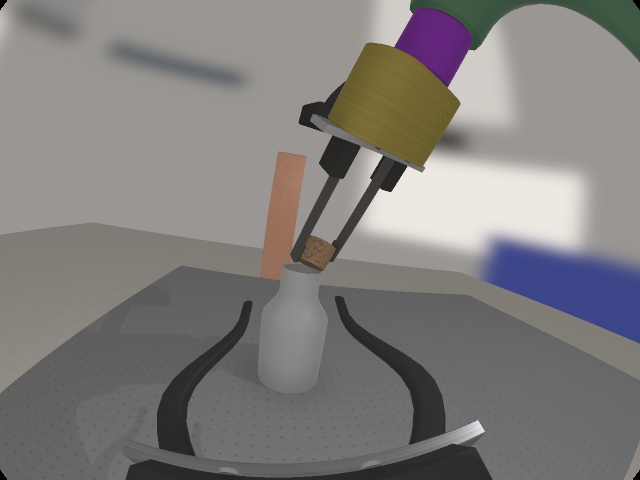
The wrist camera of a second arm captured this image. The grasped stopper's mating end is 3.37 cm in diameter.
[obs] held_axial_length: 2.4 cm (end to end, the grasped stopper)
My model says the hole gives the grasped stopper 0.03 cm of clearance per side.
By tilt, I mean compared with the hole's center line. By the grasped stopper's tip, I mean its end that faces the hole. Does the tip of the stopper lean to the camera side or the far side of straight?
It leans to the camera side, by 21°.
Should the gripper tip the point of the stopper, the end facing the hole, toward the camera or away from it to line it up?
Away from it
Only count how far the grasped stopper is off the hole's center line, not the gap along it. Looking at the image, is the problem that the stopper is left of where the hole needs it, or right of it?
It's right of it.
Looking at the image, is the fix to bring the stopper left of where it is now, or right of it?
The fix is to bring it left.
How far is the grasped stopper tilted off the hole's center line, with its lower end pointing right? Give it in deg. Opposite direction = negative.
-16
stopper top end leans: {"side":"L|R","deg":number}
{"side":"R","deg":16}
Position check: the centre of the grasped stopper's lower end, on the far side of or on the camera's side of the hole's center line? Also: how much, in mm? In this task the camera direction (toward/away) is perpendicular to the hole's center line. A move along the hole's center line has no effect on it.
Can't tell exactly from this view: probably between 16 mm to the camera's side and 3 mm to the far side. A closer look or another angle would help.
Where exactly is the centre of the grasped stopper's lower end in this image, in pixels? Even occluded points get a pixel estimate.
(309, 264)
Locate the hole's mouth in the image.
(302, 268)
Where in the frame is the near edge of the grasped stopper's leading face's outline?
(311, 262)
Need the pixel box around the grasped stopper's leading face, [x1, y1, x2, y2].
[295, 257, 323, 271]
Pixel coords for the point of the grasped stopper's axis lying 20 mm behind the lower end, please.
(317, 246)
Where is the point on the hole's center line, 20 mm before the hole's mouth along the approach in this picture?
(304, 248)
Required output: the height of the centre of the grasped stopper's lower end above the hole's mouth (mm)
7 mm
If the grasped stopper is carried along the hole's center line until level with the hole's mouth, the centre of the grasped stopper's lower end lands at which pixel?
(308, 271)
